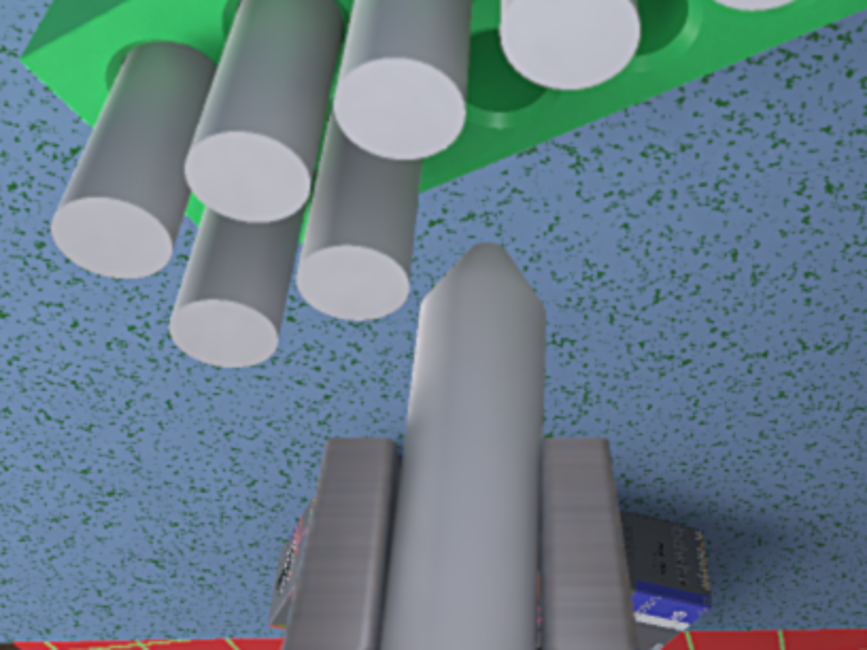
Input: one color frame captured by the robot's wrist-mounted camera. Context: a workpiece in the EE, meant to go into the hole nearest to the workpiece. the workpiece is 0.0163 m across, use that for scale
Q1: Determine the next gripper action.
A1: Swing the workpiece's rear end 6.0 degrees nearer to the camera, pivoting on its tip. Move the workpiece 0.9 mm to the right and 0.5 mm nearer to the camera. Then guide it straight in.
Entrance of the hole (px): (499, 79)
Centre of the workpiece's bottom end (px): (488, 254)
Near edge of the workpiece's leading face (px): (488, 242)
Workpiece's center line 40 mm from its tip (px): (466, 543)
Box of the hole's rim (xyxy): [448, 37, 551, 119]
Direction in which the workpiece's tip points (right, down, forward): [0.04, -0.75, 0.66]
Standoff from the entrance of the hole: 37.8 mm
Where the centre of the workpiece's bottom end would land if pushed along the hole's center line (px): (494, 81)
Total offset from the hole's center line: 1.1 mm
